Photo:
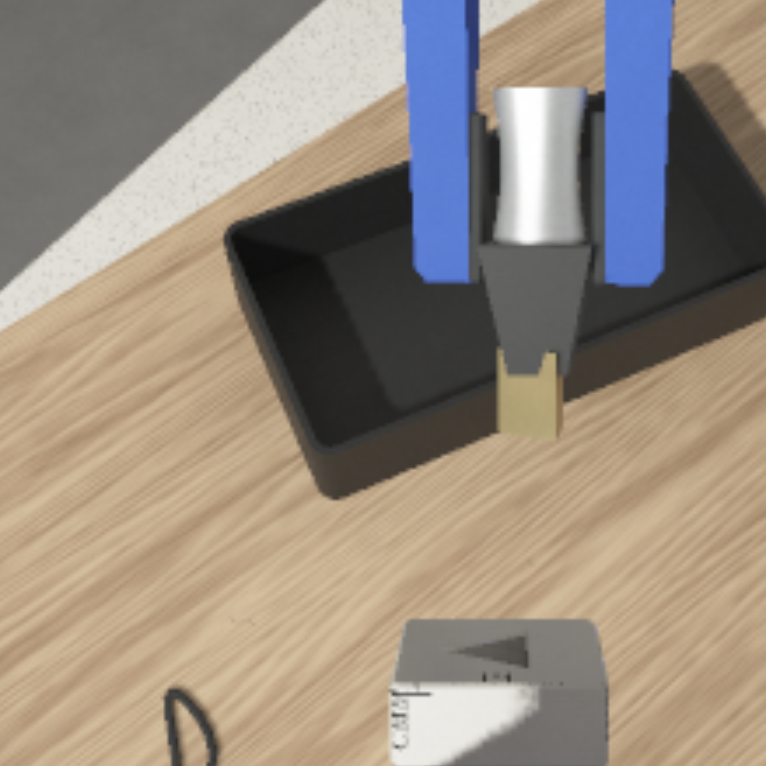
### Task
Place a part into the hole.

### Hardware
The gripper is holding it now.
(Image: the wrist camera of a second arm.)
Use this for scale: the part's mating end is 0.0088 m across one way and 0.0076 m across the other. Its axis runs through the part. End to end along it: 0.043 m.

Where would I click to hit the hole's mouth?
(499, 649)

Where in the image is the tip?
(539, 434)

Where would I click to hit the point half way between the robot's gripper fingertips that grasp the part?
(539, 281)

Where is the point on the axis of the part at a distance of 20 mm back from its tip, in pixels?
(539, 272)

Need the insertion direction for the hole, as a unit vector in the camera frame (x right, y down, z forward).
[0.00, 1.00, 0.05]

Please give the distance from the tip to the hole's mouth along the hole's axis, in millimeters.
21.7

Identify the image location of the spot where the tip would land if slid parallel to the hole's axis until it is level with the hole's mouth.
(539, 607)

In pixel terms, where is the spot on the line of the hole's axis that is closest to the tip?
(499, 459)

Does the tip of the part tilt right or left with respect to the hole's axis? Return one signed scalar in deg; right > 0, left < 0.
0.0

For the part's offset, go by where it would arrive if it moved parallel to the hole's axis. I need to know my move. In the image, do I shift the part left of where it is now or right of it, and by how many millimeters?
Left of it, 4.7 mm

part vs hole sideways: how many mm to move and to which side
4.7 mm, left

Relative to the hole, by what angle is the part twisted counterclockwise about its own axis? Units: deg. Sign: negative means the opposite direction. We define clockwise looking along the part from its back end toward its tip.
-8.6

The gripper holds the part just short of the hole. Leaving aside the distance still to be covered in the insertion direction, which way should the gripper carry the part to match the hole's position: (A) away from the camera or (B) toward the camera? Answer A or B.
B
